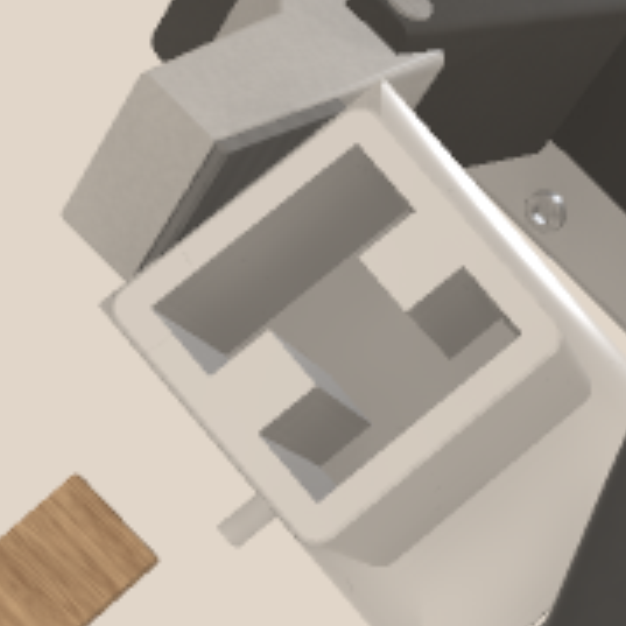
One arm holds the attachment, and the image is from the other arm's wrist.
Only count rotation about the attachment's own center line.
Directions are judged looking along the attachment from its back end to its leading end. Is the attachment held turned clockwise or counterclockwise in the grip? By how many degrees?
4.4 deg counterclockwise
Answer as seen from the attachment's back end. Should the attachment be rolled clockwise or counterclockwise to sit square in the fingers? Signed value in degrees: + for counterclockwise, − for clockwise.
-4.4
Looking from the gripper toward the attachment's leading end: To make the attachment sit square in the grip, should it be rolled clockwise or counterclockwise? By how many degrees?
4.4 deg clockwise
